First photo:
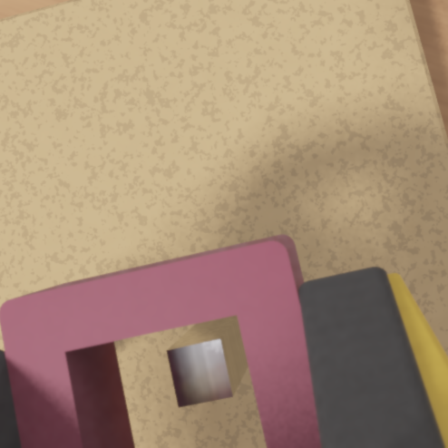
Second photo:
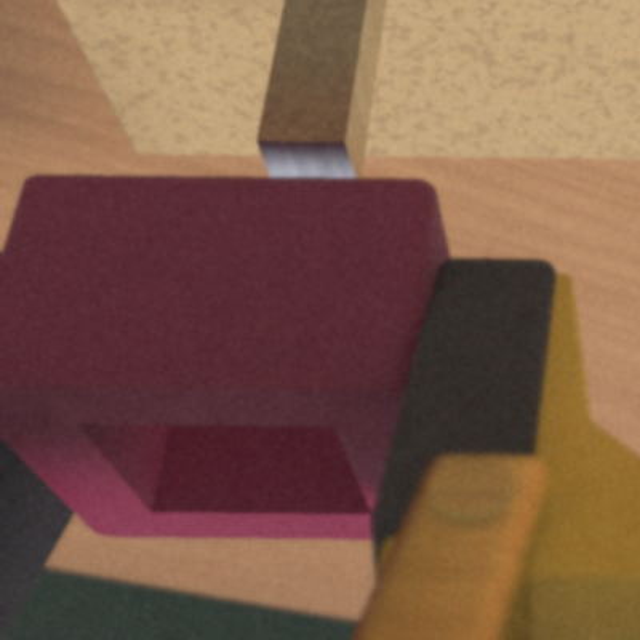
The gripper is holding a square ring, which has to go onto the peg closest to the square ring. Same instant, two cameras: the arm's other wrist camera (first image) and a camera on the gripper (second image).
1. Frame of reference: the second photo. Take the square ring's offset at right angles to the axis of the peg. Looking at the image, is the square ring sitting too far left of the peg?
Yes
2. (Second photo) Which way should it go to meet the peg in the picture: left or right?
Right
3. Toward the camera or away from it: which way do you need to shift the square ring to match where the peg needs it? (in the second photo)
Toward
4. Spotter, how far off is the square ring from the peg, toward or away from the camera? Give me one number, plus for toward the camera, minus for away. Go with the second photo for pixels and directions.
-1 mm
